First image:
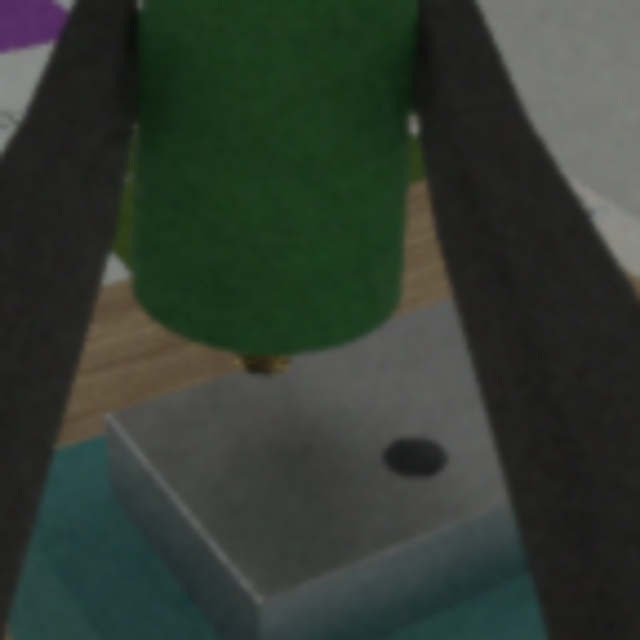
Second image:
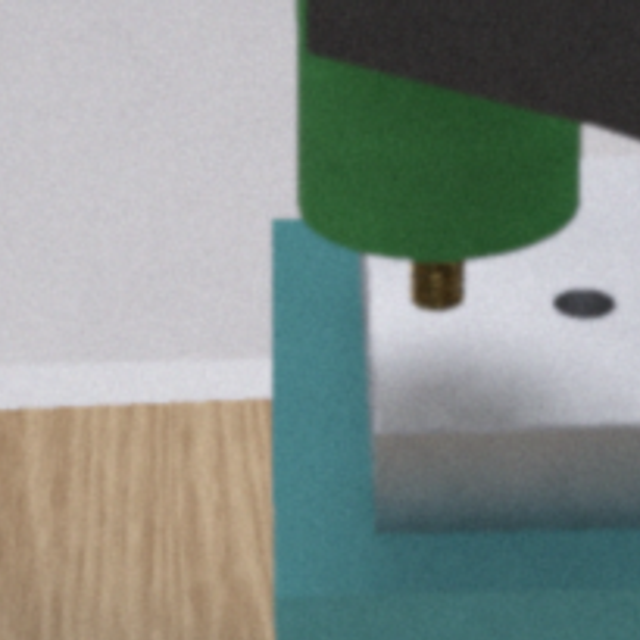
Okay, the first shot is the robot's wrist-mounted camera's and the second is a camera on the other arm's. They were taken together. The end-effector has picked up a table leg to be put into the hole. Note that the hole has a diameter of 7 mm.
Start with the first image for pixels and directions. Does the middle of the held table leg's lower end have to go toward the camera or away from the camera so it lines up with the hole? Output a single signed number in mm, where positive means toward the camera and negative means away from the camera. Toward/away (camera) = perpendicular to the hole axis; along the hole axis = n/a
+9.1
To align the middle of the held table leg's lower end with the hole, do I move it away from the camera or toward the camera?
toward
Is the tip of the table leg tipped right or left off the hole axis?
left
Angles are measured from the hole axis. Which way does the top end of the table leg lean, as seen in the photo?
Right
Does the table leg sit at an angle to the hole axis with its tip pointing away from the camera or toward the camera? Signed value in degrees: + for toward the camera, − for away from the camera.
+2
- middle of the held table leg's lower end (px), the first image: (263, 362)
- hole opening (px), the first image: (415, 457)
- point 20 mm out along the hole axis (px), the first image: (424, 302)
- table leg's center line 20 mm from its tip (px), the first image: (270, 202)
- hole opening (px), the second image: (584, 303)
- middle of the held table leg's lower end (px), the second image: (437, 300)
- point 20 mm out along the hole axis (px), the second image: (598, 121)
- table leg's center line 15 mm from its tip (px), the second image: (438, 157)
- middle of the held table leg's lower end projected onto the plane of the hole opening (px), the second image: (436, 348)
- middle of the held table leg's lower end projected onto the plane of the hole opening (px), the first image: (263, 402)
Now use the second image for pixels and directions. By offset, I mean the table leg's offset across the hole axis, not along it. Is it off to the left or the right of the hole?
left
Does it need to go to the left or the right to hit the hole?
right
